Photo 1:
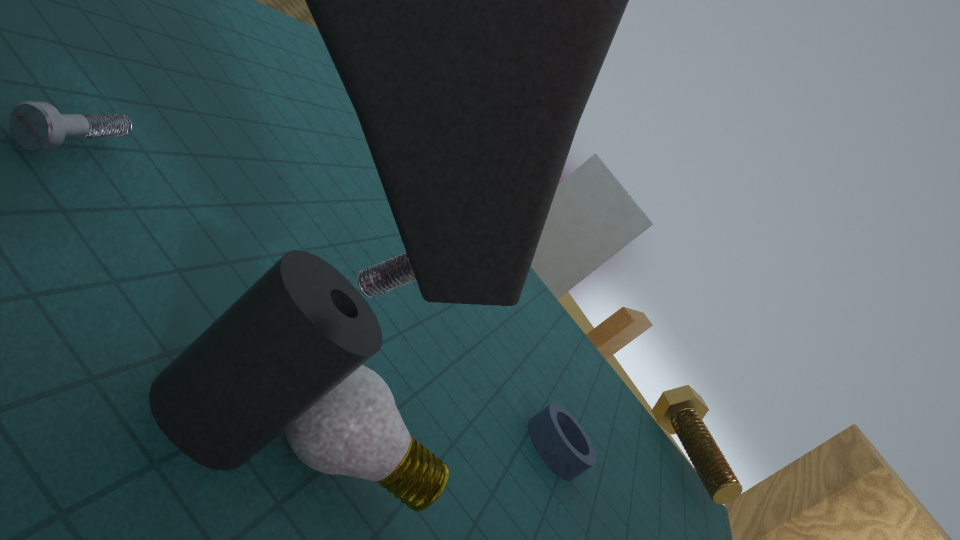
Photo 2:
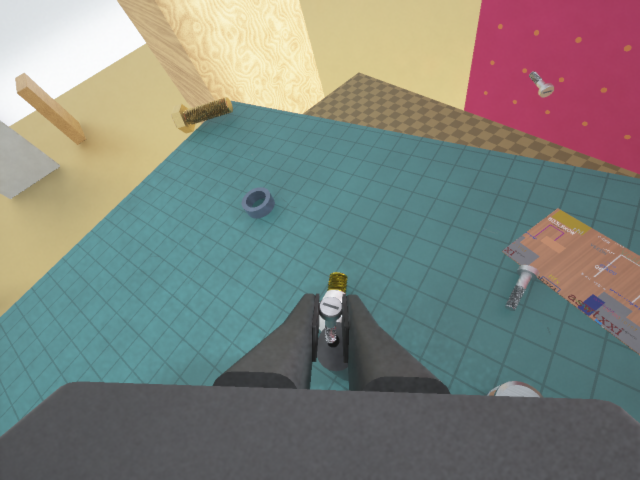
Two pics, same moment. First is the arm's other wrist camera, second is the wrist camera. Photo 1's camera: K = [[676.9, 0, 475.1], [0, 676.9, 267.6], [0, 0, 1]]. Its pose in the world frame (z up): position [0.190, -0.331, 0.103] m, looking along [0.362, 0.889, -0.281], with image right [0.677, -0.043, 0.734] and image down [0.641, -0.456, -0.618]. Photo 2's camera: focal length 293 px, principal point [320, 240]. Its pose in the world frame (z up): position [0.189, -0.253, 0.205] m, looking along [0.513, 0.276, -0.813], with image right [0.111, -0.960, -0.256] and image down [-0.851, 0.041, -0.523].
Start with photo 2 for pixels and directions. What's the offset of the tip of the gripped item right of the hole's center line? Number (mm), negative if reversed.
0

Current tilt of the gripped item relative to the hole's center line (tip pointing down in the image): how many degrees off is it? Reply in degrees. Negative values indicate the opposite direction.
13

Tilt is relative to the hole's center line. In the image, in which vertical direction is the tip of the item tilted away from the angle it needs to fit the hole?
Down

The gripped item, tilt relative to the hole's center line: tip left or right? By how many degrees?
left, 13 degrees
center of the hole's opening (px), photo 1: [344, 303]
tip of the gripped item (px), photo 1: [365, 284]
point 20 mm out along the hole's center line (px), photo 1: [415, 240]
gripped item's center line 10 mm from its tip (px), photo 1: [407, 267]
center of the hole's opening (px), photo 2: [333, 340]
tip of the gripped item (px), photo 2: [330, 338]
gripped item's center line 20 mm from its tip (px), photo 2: [330, 318]
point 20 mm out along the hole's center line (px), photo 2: [324, 331]
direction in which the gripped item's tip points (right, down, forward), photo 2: [0.02, 0.72, 0.69]
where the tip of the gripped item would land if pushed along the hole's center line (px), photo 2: [332, 340]
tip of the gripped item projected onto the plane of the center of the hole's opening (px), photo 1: [344, 302]
